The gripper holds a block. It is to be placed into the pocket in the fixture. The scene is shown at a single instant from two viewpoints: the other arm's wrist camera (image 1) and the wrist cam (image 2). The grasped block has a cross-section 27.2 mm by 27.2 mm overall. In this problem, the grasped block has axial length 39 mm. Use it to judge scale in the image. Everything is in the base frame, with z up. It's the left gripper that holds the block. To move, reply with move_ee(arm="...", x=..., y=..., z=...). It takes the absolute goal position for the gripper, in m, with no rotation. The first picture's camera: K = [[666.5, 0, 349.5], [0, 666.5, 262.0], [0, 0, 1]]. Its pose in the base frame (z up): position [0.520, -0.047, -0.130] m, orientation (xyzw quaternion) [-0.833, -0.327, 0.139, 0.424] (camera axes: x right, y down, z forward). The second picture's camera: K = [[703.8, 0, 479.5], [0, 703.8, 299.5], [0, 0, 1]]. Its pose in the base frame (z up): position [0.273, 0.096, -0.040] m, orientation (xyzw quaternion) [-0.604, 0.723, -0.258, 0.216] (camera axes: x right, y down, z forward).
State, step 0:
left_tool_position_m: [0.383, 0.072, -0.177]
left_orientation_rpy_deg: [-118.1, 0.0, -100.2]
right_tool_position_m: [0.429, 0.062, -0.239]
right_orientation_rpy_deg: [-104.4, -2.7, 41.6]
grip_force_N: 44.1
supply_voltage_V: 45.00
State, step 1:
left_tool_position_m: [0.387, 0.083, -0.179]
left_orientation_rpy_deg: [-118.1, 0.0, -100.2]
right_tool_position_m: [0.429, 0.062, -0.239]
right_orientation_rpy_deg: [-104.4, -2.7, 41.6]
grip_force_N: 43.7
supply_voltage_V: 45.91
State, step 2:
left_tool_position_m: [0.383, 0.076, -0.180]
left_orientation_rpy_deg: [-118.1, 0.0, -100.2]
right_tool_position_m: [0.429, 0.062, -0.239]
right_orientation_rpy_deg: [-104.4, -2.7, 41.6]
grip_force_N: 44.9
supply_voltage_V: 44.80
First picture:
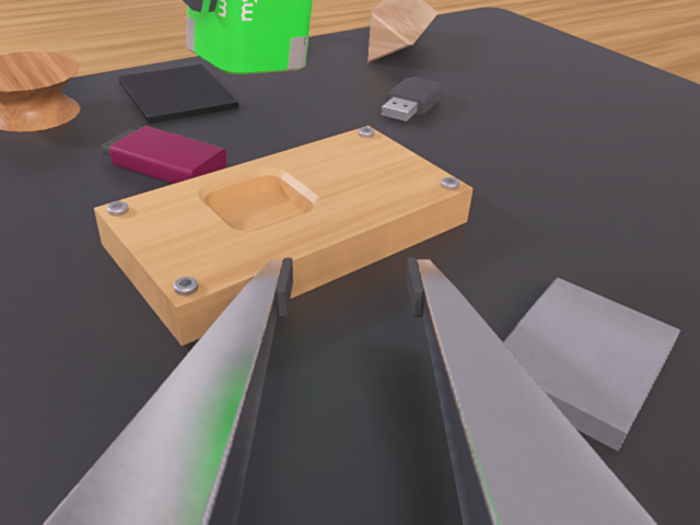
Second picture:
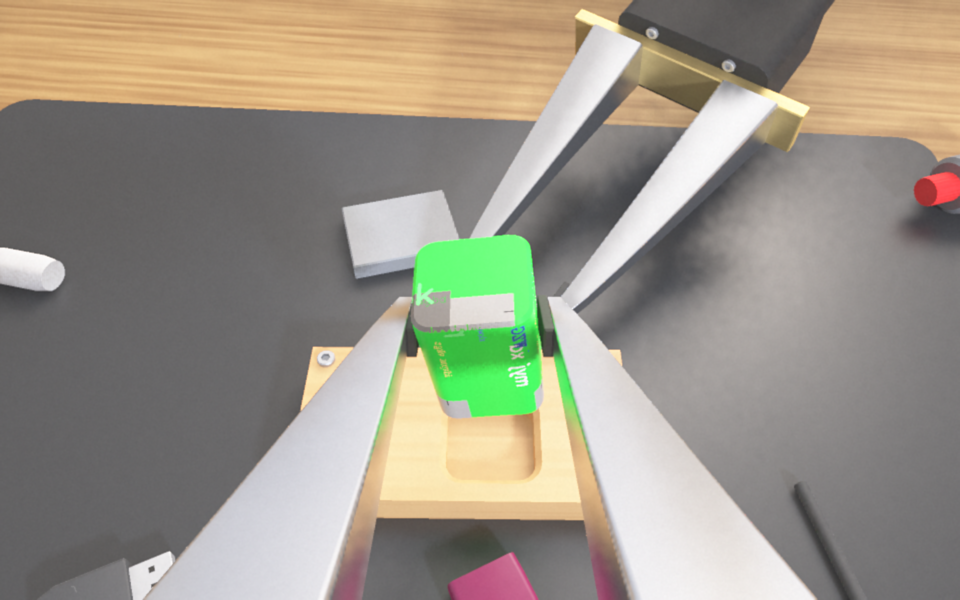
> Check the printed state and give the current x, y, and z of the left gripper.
[0.383, 0.076, -0.180]
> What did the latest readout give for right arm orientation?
[-104.4, -2.7, 41.6]
